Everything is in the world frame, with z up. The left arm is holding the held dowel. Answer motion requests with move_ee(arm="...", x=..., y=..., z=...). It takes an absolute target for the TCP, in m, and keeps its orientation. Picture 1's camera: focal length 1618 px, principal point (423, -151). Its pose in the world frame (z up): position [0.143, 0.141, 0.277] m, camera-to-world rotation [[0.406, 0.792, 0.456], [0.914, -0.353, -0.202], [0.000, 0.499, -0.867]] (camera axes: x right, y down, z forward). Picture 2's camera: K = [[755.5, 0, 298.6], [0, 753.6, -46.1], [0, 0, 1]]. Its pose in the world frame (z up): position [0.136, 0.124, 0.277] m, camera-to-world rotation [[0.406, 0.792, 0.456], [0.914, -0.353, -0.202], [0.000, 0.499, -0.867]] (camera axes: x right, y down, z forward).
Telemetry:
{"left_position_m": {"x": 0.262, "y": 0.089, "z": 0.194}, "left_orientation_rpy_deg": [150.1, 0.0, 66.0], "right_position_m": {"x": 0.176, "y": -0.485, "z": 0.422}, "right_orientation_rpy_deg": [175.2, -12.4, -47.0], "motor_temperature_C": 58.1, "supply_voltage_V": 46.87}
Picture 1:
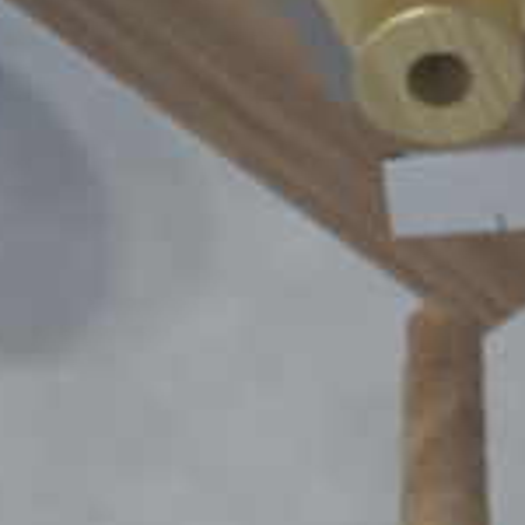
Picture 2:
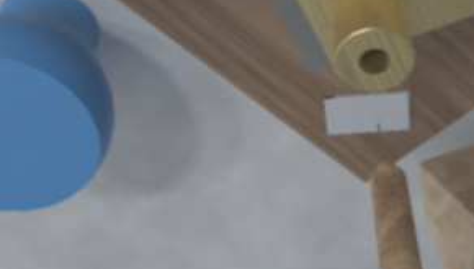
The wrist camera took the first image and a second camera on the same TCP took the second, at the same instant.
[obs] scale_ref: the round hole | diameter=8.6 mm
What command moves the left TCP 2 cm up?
move_ee(arm="left", x=0.262, y=0.089, z=0.214)
